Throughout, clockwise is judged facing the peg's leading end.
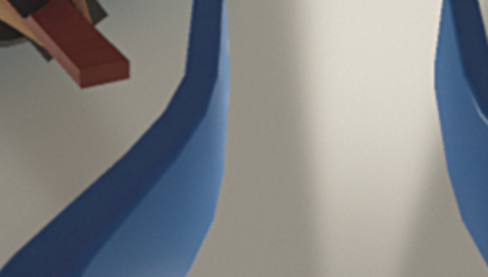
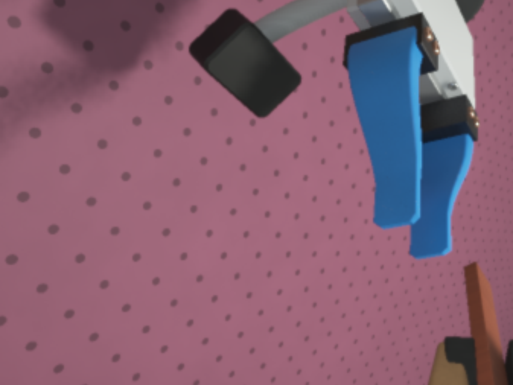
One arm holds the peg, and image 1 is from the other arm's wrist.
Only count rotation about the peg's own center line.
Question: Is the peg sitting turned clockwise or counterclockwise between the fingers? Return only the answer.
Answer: clockwise
